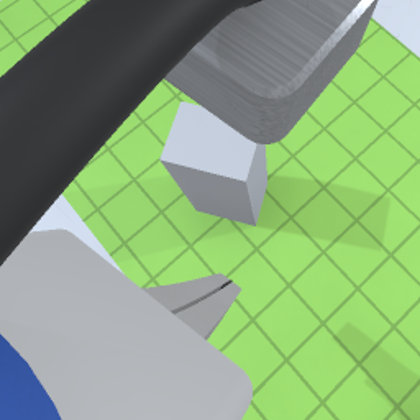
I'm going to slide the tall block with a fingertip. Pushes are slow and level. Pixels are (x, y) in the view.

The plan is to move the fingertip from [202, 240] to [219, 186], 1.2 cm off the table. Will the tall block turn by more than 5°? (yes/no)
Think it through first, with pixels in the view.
In the view, it goes mostly up.
The center of mass is at [224, 173]. Projected to the push's height, it's at [230, 192].
The push's line passes left of the center of mass.
Pushing up, left of the center of mass, turns it clockwise.
Answer: yes
